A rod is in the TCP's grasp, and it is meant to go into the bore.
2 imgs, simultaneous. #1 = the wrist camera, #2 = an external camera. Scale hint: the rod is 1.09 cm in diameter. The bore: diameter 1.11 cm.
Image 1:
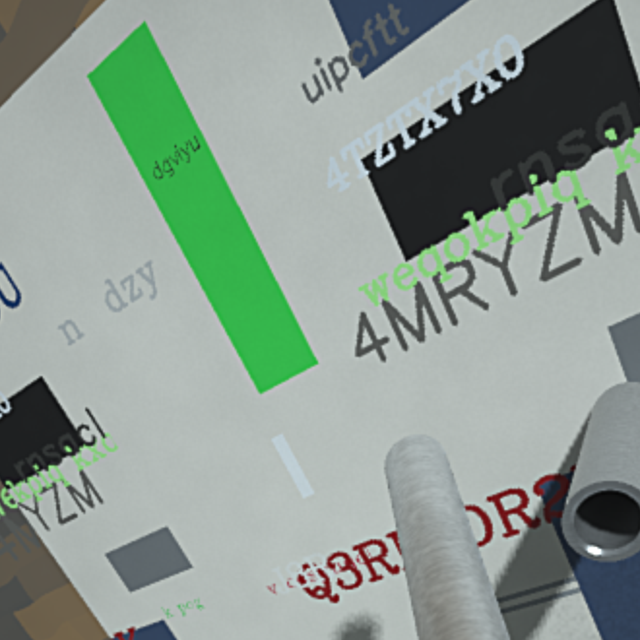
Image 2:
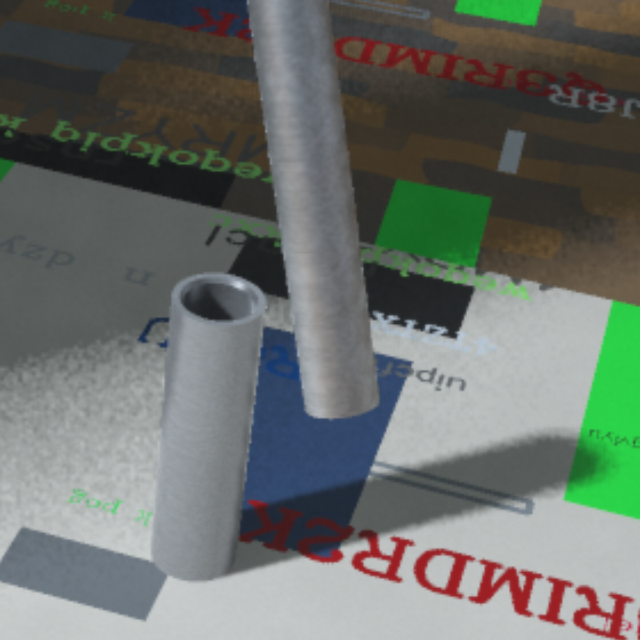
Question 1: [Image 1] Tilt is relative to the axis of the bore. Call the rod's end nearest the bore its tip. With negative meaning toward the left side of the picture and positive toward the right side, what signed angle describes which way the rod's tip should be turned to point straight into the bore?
+21.1°
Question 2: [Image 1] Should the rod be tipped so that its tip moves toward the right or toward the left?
Its tip should move toward the right.
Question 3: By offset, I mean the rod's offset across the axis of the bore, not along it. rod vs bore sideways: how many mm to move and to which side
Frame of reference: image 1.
33.8 mm, right
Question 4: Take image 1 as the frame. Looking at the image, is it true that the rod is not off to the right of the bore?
Yes
